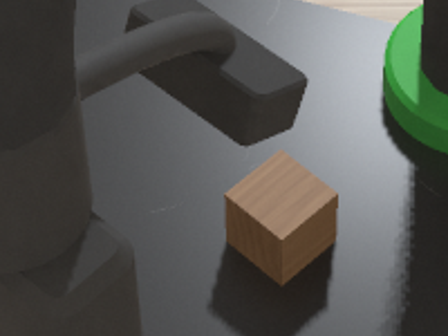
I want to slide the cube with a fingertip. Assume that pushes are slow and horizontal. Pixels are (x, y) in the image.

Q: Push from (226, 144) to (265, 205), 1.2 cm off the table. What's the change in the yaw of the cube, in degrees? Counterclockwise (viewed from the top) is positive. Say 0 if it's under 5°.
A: 0

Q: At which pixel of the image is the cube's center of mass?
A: (281, 217)
